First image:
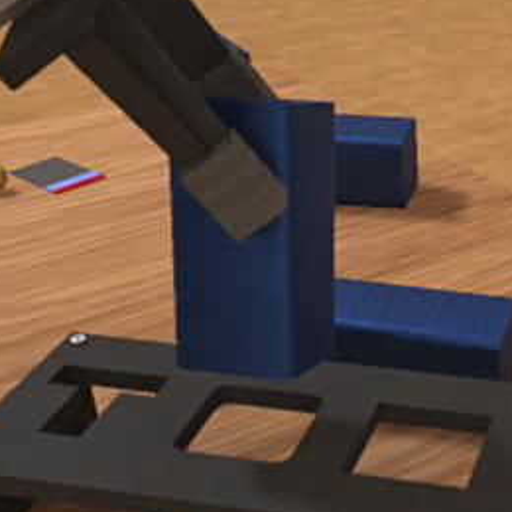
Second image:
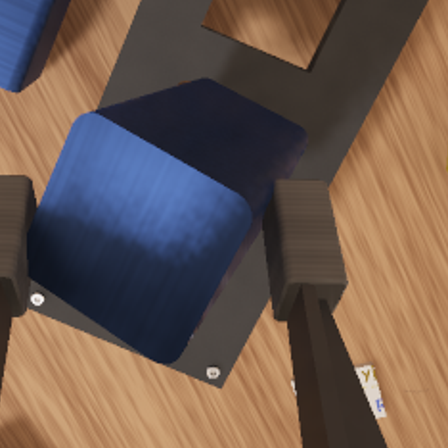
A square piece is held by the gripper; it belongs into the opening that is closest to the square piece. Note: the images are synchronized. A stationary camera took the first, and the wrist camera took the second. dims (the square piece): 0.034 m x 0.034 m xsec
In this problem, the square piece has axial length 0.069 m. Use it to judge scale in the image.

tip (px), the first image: (258, 359)
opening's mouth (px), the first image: (250, 421)
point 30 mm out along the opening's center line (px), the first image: (237, 330)
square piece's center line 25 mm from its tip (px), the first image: (256, 269)
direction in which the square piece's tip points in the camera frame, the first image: [-0.05, 0.96, 0.29]
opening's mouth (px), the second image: (209, 149)
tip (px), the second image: (226, 157)
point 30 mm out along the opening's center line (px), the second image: (211, 183)
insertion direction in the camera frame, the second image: [0.09, -0.25, 0.96]
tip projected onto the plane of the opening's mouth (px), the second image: (223, 134)
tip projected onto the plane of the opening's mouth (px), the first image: (267, 428)
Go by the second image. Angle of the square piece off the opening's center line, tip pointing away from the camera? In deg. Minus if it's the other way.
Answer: 7
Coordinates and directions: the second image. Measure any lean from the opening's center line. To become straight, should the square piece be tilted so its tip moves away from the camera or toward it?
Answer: It should be tilted so its tip moves toward the camera.
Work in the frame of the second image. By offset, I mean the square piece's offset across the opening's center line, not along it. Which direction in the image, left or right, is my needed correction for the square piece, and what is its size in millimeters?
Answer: Left, 5 mm
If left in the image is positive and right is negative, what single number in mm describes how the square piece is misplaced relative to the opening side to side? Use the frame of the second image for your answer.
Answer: -5 mm
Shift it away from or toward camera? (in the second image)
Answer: Away
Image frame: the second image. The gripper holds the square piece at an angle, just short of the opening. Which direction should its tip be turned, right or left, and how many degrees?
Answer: Left, 16 degrees
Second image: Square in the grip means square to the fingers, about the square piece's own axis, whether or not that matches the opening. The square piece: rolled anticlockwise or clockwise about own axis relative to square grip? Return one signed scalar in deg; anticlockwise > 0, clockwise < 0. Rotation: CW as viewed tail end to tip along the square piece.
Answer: -24
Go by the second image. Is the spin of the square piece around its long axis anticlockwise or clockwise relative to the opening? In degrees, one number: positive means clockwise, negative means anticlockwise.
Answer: 1
